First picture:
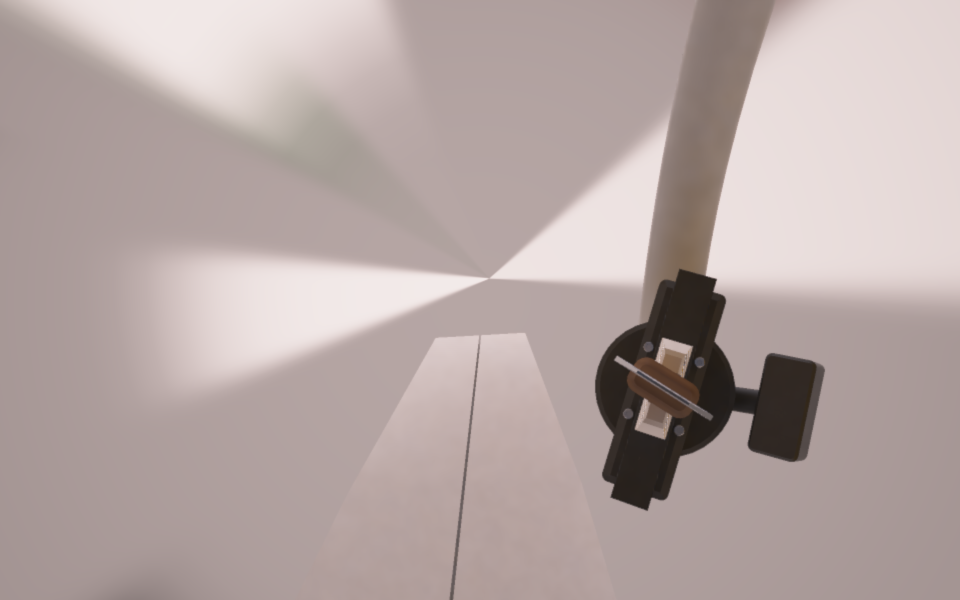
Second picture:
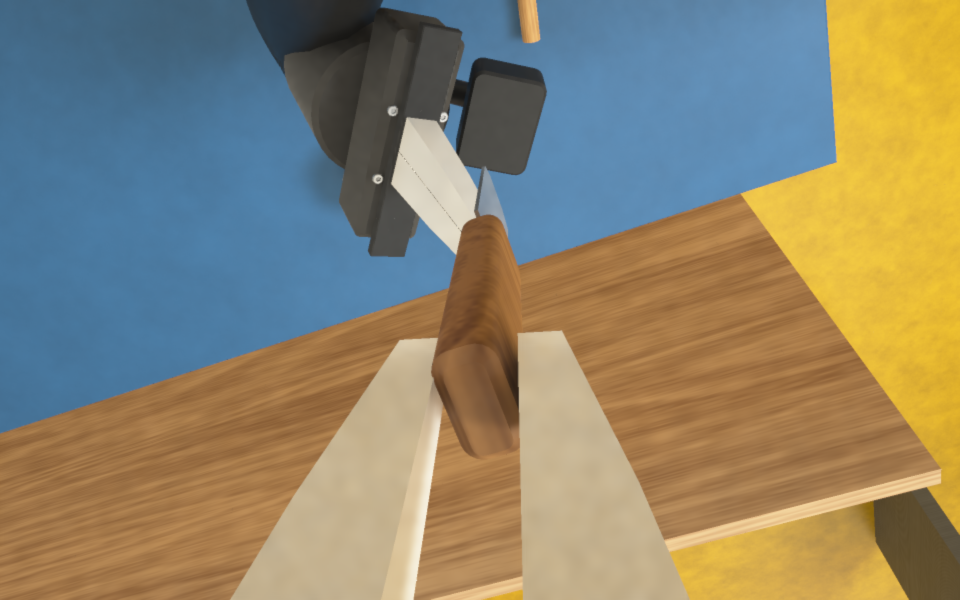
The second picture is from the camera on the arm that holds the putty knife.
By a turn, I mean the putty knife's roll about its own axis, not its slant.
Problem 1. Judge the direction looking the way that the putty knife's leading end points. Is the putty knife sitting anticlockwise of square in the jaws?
Yes
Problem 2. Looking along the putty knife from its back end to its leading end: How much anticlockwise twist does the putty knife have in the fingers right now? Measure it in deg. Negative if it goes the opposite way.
+15
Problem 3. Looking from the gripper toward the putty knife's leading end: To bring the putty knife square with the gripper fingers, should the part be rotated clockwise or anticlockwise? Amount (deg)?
15° clockwise
